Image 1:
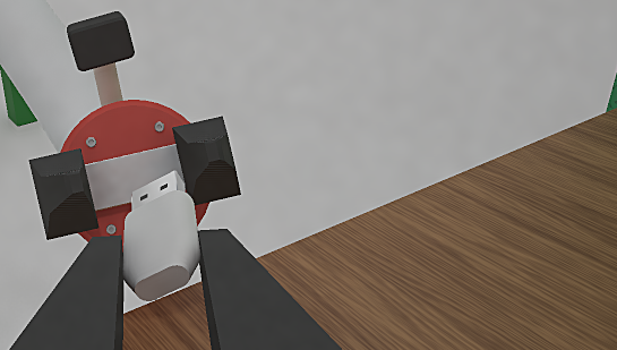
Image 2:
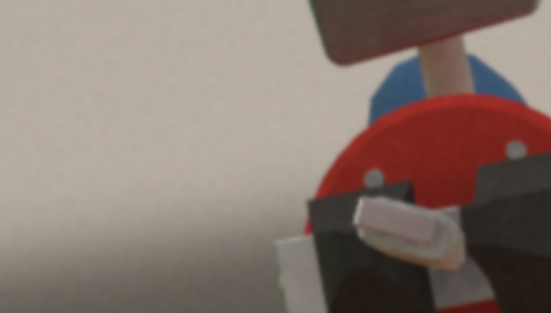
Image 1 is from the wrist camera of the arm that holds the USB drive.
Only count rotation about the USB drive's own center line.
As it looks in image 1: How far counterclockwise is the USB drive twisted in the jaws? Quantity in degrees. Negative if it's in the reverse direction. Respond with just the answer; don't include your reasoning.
26

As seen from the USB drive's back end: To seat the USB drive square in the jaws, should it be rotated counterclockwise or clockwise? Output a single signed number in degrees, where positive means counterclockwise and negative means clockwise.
-26

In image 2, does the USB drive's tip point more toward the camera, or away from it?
toward

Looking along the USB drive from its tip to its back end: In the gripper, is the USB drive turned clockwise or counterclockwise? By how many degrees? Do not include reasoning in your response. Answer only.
clockwise, 26°

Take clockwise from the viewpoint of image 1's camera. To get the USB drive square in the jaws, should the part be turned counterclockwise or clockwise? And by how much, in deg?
clockwise, 26°
